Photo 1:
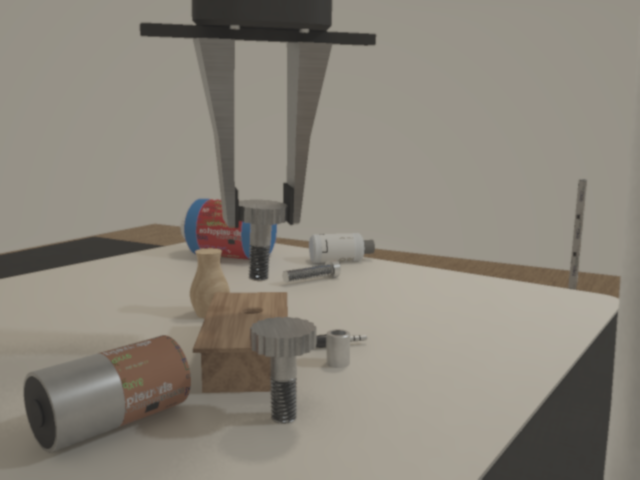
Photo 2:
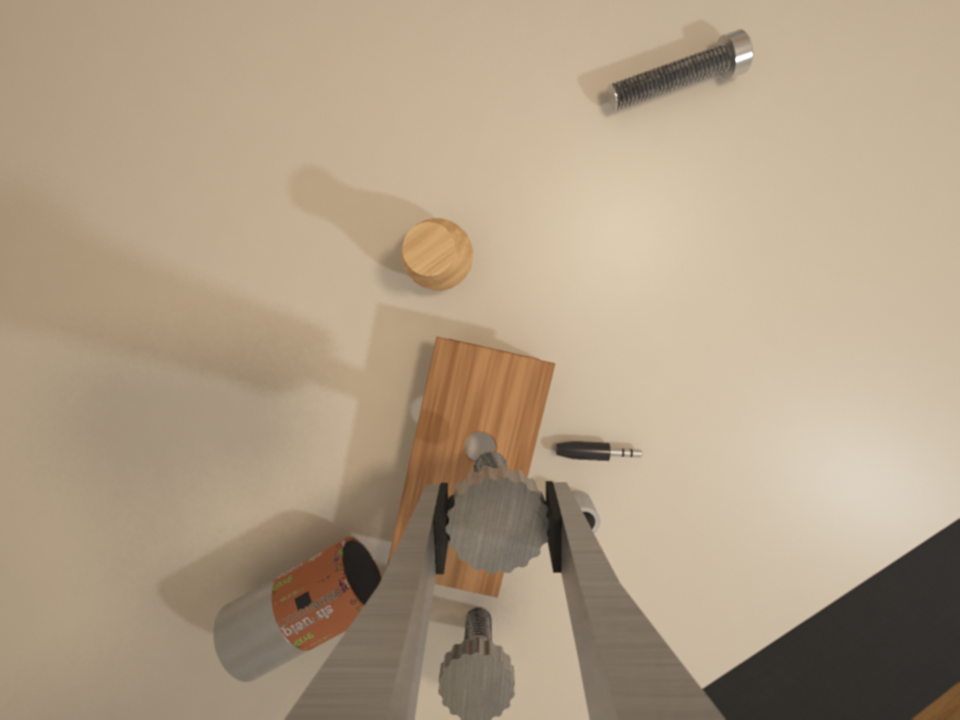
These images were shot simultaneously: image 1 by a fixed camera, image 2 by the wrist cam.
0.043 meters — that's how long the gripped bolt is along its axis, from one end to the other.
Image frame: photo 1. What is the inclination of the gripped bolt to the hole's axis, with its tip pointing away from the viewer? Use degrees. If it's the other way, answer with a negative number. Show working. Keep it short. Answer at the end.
If it were straight, the gripped bolt would be seen about 75° from end-on
It's seen about 72° from end-on
Its rear end leans 75 - 72 = 3° toward the viewer, so its tip points away from the viewer
Answer: 3
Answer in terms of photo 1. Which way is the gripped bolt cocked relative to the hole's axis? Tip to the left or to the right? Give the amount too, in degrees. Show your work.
Tip at [258, 278]
30 mm back along its center line: [260, 227]
If it were straight, that would be at [257, 226]
The difference has a component of 3.3 px to the right
At about 1.8 px/mm, that's 3.3 / 1.8 = 1.8 mm
Its rear end leans asin(1.8 / 30) = 3° that way, so its tip points to the left
Answer: left, 3°
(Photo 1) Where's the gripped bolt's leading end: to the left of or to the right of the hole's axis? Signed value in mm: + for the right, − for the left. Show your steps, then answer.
Tip at [258, 278], hole at [251, 310]
Gap along the axis ≈ 18.9 mm
Pushed straight in, it lands at [258, 310]
Its miss has a component of 7.2 px to the right
Scale that way ≈ 1.74 px/mm
Offset = 7.2 / 1.74 = 4.1 mm
Answer: 4.1
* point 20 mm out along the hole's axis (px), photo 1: [251, 276]
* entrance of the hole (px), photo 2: [479, 448]
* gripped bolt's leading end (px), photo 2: [490, 465]
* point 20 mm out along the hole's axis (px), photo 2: [478, 464]
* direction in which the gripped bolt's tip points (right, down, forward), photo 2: [-0.03, -0.19, 0.98]
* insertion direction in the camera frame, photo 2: [0.02, -0.13, 0.99]
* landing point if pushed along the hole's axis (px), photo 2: [490, 450]
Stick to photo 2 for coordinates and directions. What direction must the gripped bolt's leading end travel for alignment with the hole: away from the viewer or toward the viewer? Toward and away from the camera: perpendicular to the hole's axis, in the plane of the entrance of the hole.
toward
